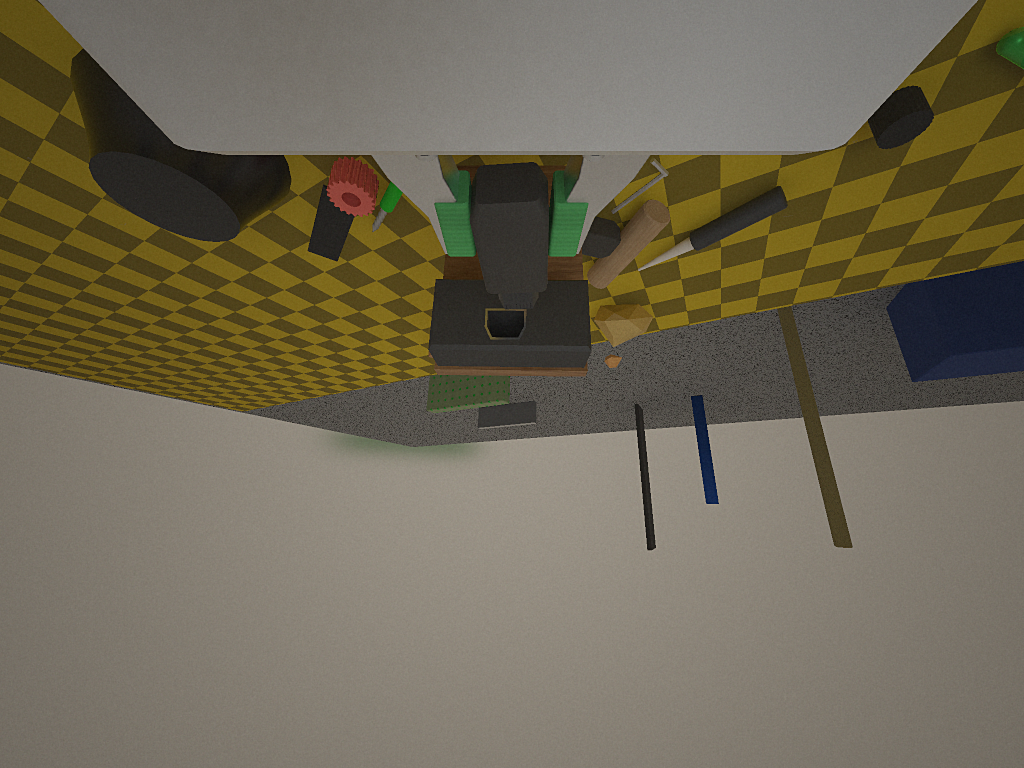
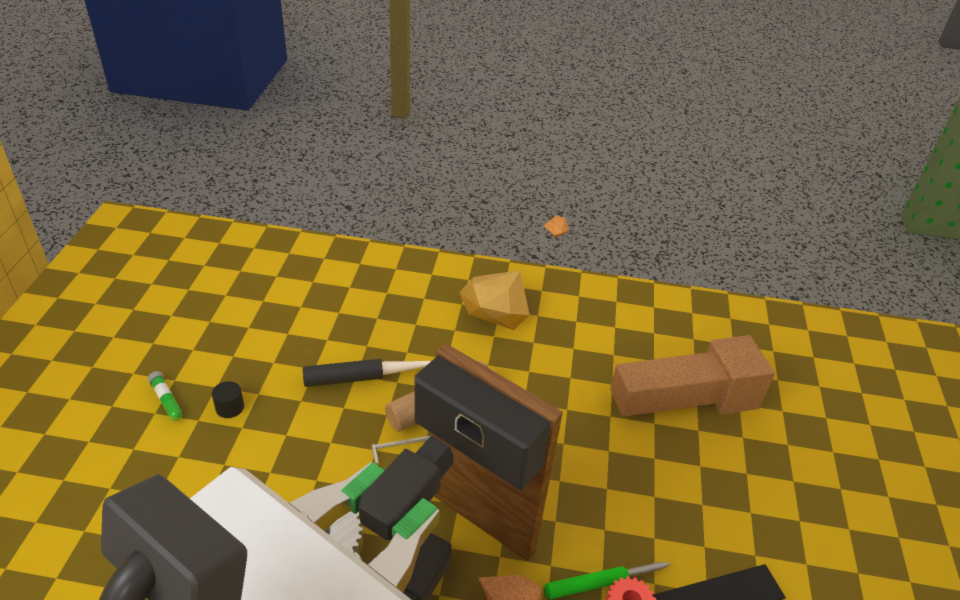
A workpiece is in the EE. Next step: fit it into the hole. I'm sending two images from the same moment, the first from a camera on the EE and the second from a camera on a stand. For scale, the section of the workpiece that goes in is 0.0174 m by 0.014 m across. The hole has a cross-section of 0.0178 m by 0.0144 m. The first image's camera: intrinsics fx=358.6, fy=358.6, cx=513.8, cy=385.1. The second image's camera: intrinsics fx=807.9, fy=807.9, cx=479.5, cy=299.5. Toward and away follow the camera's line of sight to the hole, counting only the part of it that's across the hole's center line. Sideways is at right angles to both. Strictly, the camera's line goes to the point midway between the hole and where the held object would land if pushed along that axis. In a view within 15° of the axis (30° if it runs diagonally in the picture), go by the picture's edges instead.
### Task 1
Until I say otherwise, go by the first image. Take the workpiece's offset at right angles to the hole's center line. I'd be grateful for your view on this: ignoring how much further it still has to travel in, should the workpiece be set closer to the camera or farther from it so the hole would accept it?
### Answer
closer
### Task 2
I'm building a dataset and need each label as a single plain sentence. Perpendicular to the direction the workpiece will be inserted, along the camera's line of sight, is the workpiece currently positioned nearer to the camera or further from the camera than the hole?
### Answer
It is positioned further from the camera.
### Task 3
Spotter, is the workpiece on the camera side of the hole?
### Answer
No
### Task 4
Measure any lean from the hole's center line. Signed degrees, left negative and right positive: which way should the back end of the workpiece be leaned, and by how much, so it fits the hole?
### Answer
+3°
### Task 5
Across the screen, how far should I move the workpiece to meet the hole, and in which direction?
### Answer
7 mm to the left
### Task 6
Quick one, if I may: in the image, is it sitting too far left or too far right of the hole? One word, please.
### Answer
right
